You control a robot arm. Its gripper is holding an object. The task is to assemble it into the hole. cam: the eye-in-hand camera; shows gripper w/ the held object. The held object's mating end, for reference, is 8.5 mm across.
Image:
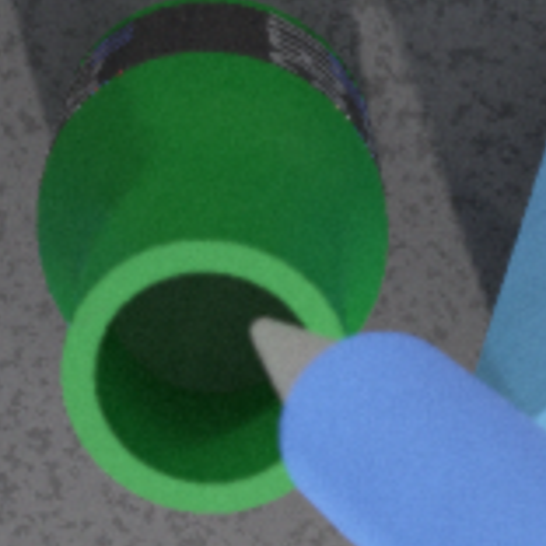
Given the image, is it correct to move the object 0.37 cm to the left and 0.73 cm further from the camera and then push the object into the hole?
Not yet. Tilt the object's back end 17° to the left, pivoting on its tip. Then make that move, and push it straight in.
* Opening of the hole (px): (208, 379)
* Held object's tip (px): (263, 331)
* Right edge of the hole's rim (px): (322, 383)
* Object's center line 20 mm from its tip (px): (359, 412)
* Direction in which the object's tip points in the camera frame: [-0.47, -0.35, 0.81]
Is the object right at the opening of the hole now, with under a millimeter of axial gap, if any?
No
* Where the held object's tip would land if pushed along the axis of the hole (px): (262, 282)
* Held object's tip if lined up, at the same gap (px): (206, 432)
